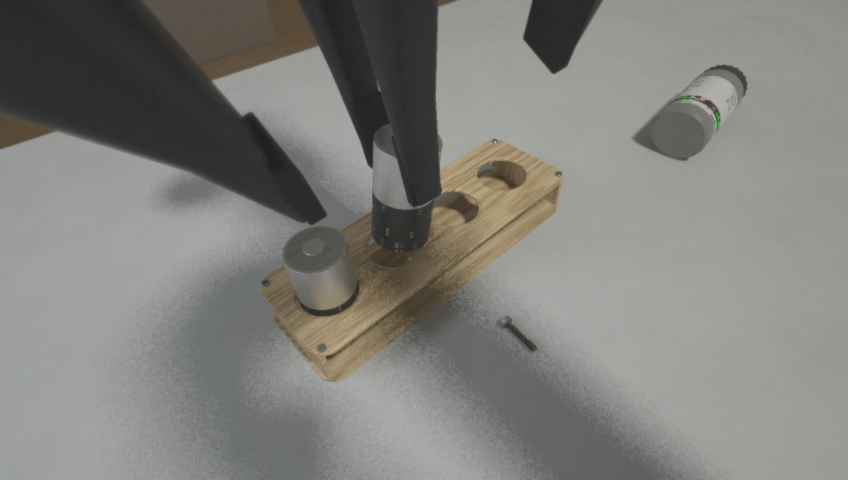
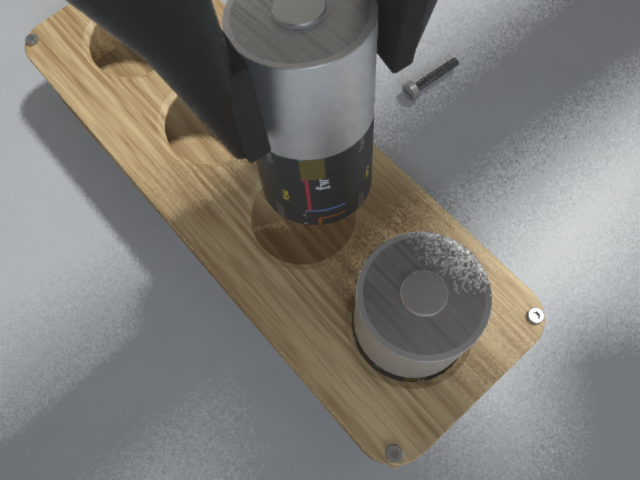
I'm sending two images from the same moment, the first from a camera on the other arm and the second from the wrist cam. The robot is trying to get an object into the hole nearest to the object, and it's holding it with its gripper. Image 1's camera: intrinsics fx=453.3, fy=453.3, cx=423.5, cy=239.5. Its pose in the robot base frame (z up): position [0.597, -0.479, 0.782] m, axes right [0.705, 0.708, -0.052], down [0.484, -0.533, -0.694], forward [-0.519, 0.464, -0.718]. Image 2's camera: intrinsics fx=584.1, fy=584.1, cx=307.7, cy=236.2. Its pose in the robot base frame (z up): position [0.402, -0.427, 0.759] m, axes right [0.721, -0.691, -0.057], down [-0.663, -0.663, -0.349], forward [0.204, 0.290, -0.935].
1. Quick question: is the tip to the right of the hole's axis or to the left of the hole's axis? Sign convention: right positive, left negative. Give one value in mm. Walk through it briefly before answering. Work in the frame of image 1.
Tip at (400, 231), hole at (395, 244)
Gap along the axis ≈ 15.7 mm
Pushed straight in, it lands at (402, 250)
Its miss has a component of 6.6 px right
Scale that way ≈ 1.68 px/mm
Offset = 6.6 / 1.68 = 3.9 mm
Answer: +3.9

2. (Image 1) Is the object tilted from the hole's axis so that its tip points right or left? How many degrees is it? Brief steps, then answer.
Tip at (400, 231)
30 mm back along its center line: (403, 190)
If it were straight, that would be at (395, 191)
The difference has a component of 8.8 px right
At about 1.92 px/mm, that's 8.8 / 1.92 = 4.6 mm
Its rear end leans asin(4.6 / 30) = 9° that way, so its tip points left
Answer: Left, 9 degrees

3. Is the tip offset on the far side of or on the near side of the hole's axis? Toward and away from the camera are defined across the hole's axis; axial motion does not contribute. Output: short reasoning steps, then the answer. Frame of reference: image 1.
Image 1: tip at (400, 231), hole at (395, 244)
Image 2: tip at (316, 178), hole at (303, 213)
Let g be the gap along the axis, d the offset away from image 1's camera, and s the offset to the right in image 1
s ≈ 3.9 mm
In image 1 it looks 6.9 mm out along the axis: 0.69 g + 0.72 d - 0.01 s = 6.9
In image 2 it looks 5.7 mm across the axis (right is positive): -1.0 d + 0.04 s = 5.7
Solving: g = 15.8 mm, d = -5.5 mm
Answer: Near side
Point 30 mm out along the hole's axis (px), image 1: (389, 207)
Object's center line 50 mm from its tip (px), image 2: (303, 51)
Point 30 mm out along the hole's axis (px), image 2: (296, 170)
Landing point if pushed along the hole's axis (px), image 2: (318, 199)

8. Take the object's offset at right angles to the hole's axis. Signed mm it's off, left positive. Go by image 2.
-5.6 mm
